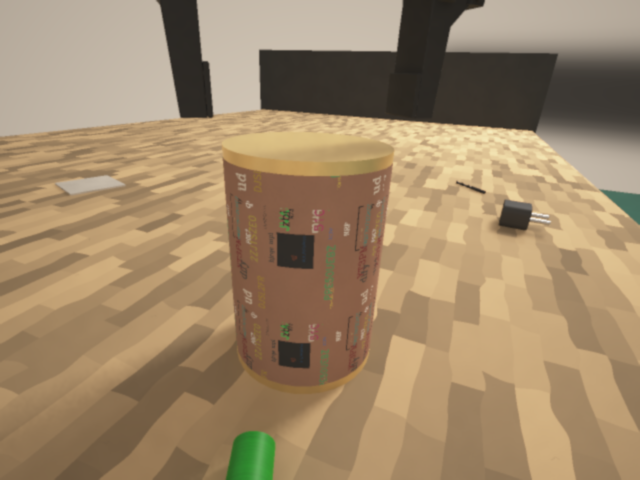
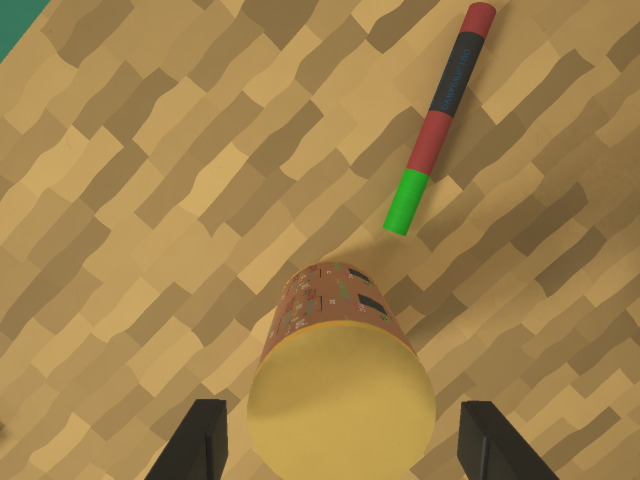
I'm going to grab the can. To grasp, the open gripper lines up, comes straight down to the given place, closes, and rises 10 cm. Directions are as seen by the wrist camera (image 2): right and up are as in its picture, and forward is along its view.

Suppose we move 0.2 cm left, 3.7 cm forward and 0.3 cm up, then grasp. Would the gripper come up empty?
No
